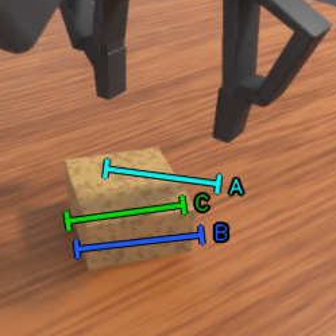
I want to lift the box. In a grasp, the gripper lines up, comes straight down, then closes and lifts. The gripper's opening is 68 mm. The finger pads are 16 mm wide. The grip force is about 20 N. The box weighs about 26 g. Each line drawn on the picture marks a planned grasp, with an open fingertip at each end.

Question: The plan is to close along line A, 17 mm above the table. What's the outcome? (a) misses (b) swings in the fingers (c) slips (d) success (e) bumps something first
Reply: e
